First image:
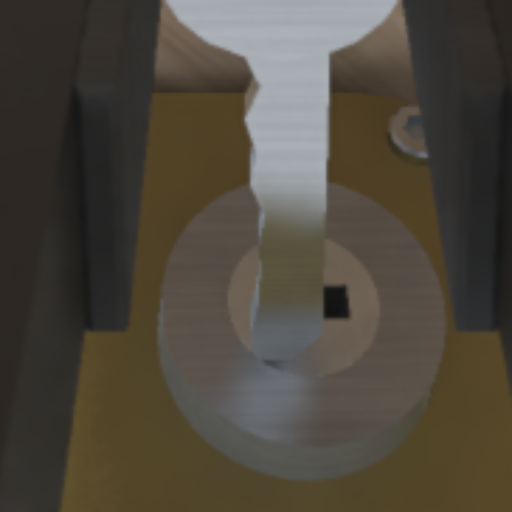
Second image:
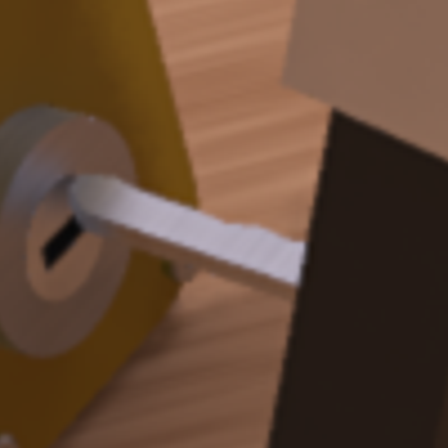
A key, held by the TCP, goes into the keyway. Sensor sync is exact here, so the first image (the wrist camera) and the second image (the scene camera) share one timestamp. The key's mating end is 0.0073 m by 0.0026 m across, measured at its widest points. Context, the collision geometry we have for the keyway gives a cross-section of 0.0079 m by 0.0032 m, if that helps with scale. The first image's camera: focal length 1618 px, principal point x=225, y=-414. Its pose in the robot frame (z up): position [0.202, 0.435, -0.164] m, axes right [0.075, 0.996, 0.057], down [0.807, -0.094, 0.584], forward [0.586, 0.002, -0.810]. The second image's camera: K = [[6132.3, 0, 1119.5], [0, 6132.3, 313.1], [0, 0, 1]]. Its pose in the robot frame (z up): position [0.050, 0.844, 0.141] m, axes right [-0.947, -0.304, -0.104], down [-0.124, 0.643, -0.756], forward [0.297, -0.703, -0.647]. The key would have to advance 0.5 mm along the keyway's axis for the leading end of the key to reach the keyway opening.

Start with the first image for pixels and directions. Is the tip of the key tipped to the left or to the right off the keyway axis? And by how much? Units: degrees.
7 degrees right
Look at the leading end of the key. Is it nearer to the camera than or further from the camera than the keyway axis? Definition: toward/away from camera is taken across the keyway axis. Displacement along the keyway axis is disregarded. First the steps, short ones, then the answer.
The first image: tip at x=278, y=346, keyway at x=303, y=302
The second image: tip at x=74, y=190, keyway at x=65, y=237
Let g be the gap along the axis, d the offset away from the first image's camera, and s the offset to the right in the first image
s ≈ -1.5 mm
In the first image it looks -3.8 mm out along the axis: 0.52 g + 0.85 d + 0.01 s = -3.8
In the second image it looks -0.3 mm out along the axis: 0.84 g + 0.29 d - 0.47 s = -0.3
Solving: g = 0.4 mm, d = -4.7 mm
=> Nearer
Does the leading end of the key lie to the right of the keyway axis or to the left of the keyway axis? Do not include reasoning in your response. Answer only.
Left
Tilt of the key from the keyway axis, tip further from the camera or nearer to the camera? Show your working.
If it were straight, the key would be seen about 30° from end-on
It's seen about 40° from end-on
Its back end leans 40 - 30 = 10° further from the camera, so its tip points nearer to the camera
=> Nearer
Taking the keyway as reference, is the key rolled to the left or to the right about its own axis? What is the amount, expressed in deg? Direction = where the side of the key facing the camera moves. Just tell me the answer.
4 degrees left
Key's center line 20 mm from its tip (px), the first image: x=279, y=169
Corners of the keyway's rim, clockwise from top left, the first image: x=257, y=285, x=346, y=285, x=350, y=319, x=260, y=320
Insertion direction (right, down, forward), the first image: [-0.08, 0.81, 0.58]
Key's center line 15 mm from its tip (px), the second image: x=207, y=236
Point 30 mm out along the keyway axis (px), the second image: x=313, y=302
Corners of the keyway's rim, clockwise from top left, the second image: x=83, y=201, x=90, y=225, x=46, y=273, x=39, y=249
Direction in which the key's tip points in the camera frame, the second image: [-0.92, -0.31, 0.23]
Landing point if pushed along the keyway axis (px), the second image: x=71, y=189
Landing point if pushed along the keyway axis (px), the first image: x=277, y=349
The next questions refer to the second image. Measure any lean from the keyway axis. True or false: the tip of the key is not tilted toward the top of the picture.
False
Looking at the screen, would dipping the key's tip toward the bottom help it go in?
Yes
